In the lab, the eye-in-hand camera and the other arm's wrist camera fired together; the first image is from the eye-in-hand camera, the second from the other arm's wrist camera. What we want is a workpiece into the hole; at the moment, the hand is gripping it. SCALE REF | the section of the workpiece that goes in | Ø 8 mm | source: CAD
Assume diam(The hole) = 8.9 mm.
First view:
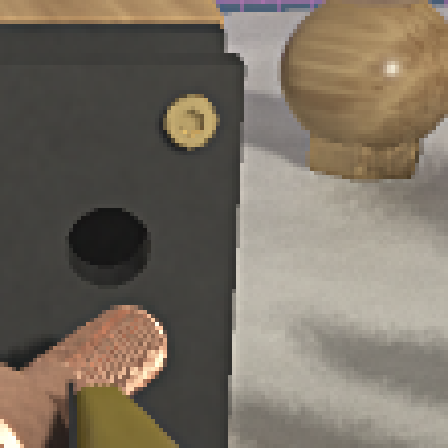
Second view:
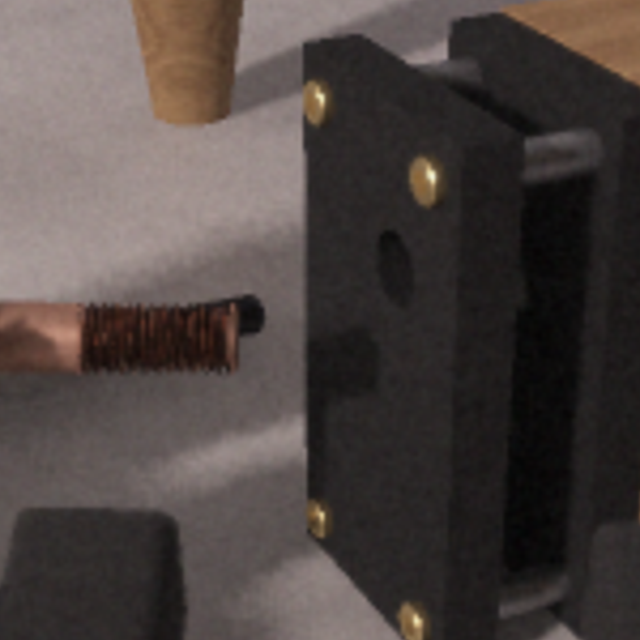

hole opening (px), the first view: (108, 247)
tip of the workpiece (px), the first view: (131, 343)
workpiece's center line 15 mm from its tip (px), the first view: (61, 395)
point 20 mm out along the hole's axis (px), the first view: (116, 308)
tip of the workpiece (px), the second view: (236, 339)
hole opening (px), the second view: (395, 269)
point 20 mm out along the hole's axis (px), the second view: (230, 304)
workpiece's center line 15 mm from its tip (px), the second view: (97, 338)
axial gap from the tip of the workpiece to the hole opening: 20.0 mm
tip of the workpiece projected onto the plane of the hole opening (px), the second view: (400, 303)
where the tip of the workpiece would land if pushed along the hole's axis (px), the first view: (122, 279)

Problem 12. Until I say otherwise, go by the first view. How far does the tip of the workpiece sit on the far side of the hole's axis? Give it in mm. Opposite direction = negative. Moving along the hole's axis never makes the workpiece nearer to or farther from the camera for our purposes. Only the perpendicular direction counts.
3.7

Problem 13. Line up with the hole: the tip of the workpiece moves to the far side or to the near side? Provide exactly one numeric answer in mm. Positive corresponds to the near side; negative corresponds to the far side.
3.7

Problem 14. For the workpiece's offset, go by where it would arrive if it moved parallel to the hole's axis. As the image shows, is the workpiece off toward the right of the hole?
Yes

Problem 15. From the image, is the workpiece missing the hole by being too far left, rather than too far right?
No

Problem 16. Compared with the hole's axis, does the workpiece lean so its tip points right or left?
right

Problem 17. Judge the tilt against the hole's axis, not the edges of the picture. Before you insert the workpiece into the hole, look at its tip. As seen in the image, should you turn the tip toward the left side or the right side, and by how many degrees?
The left side, 27 degrees

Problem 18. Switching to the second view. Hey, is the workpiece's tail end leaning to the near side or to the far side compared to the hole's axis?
far side
